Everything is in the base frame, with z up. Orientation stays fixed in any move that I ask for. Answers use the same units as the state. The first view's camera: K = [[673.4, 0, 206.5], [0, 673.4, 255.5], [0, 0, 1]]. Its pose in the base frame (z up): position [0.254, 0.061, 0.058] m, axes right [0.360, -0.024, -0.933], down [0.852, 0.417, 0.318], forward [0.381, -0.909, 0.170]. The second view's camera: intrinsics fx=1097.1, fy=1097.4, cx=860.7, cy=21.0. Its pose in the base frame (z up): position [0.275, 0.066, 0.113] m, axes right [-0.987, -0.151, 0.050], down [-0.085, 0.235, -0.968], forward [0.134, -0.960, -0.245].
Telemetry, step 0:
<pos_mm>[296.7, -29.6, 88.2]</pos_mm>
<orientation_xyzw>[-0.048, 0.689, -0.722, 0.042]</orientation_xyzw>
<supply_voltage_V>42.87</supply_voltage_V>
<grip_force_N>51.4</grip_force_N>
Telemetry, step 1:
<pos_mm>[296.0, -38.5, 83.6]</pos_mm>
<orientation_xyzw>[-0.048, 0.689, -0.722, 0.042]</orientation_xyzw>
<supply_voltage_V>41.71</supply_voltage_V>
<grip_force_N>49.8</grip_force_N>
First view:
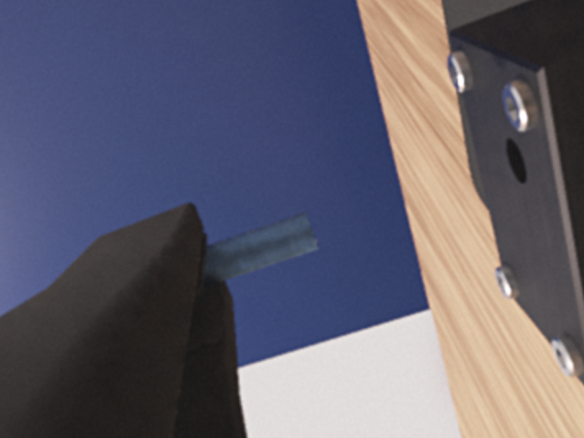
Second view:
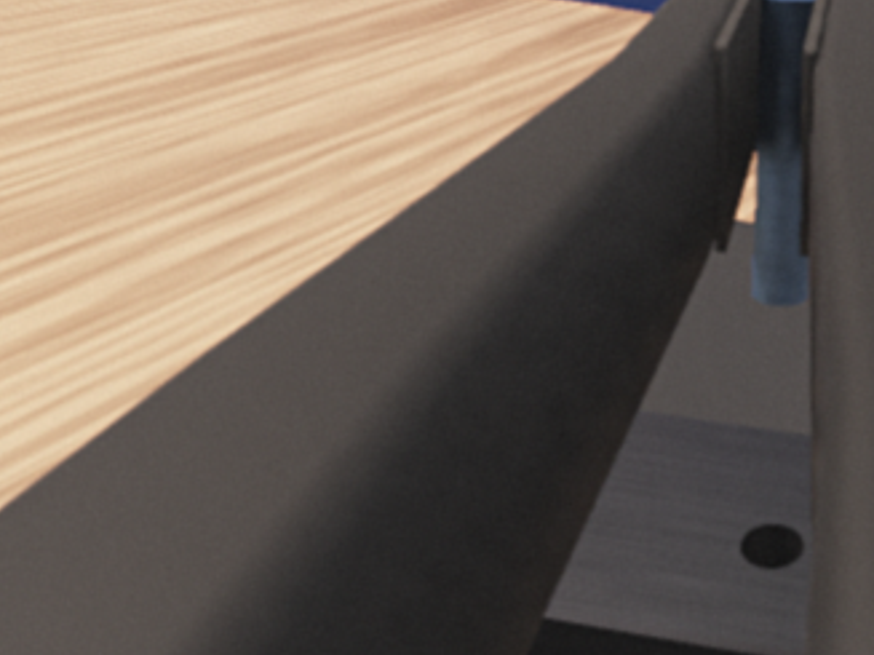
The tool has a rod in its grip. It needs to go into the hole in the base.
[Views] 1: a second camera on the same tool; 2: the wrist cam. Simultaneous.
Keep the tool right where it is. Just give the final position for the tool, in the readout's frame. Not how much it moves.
[296.0, -38.5, 83.6]
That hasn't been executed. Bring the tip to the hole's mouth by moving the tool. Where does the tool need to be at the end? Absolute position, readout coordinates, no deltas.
[296.1, -38.7, 53.0]
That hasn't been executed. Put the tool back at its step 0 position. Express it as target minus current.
[0.7, 8.9, 4.6]
